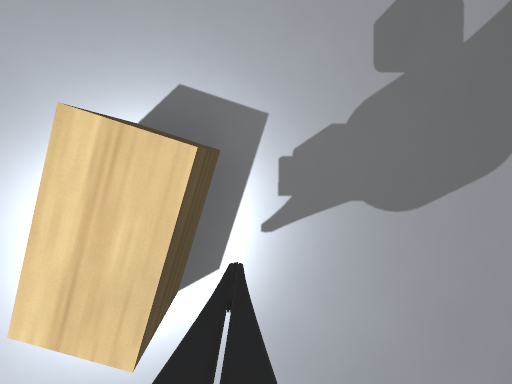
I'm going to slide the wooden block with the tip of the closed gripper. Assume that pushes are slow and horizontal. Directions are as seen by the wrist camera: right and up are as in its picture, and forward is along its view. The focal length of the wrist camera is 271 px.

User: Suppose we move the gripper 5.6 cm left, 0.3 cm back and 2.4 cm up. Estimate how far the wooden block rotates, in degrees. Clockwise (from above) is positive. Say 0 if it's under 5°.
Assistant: 0

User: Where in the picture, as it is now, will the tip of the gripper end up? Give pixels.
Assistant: [130, 224]

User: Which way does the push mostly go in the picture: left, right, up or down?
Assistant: left

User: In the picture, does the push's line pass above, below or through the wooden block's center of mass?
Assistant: Through it
